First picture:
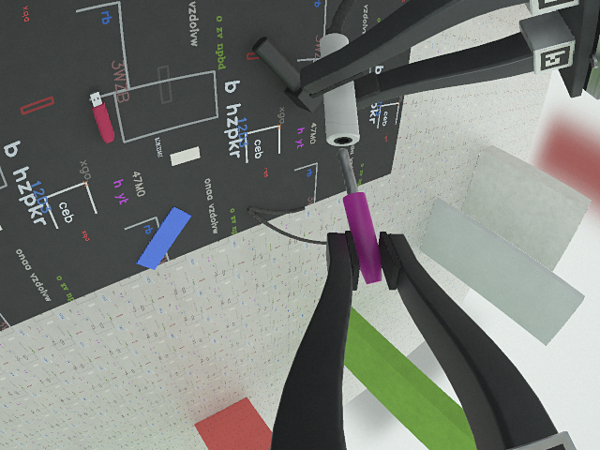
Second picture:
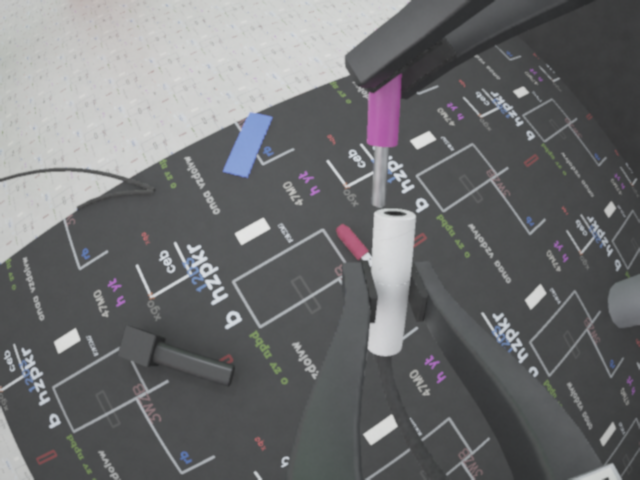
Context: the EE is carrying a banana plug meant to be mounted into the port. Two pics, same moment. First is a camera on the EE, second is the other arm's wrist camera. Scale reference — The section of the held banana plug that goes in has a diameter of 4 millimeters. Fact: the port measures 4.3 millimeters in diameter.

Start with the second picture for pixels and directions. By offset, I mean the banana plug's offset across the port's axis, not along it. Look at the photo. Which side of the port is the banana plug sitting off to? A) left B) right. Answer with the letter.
A
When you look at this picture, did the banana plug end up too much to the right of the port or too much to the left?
left
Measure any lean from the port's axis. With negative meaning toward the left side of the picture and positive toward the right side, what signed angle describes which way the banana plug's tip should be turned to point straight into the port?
+2°
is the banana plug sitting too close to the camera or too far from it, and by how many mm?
too far from the camera, 2.3 mm
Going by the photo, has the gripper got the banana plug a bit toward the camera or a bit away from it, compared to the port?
A bit away from the camera, 2.3 mm.
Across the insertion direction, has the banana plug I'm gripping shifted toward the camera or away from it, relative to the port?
It has shifted away from the camera.
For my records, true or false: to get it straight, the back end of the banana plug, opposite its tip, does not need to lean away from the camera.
False
